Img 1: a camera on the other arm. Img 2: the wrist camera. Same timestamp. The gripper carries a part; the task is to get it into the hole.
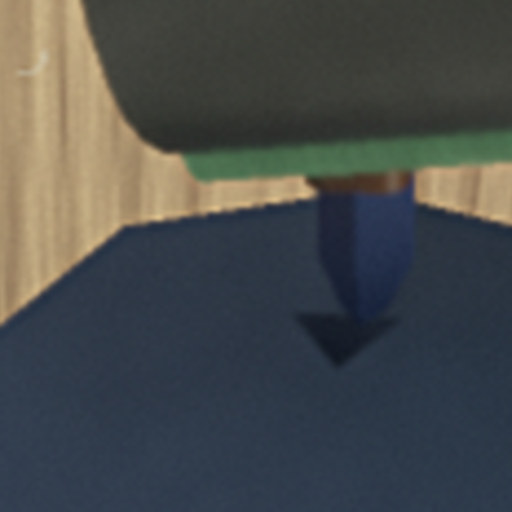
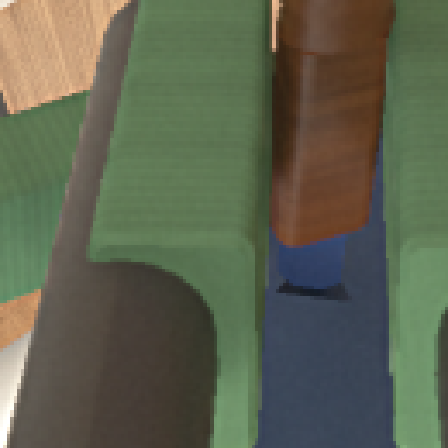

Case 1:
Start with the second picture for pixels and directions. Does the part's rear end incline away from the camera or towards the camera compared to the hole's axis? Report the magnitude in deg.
away, 1.5°

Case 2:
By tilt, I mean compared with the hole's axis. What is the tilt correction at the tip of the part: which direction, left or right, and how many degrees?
Right, 2.4°

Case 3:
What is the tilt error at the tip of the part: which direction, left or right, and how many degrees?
Left, 2.4°

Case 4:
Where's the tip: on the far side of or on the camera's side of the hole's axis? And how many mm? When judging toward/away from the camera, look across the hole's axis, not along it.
camera's side, 1.4 mm
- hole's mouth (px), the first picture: [343, 332]
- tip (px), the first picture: [362, 314]
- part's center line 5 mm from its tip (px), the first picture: [362, 227]
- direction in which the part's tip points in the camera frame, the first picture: [0.01, 0.89, 0.46]
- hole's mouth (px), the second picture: [315, 278]
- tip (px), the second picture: [309, 280]
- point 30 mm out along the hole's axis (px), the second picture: [325, 26]
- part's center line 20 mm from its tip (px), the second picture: [326, 113]
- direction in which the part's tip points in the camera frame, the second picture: [-0.05, 0.75, 0.66]
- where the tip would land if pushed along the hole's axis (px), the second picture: [308, 293]
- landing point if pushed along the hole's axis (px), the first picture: [362, 344]

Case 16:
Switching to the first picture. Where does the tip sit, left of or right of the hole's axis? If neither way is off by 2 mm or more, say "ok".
ok

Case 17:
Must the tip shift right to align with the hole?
no
